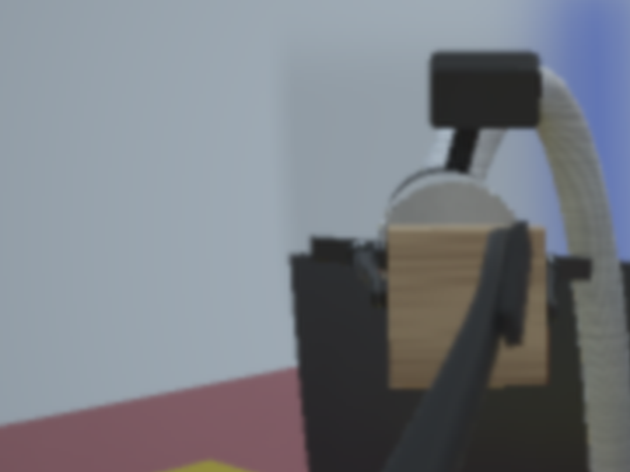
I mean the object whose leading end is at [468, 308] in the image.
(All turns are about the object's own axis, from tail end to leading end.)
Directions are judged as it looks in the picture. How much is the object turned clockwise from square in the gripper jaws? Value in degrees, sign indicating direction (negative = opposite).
-5
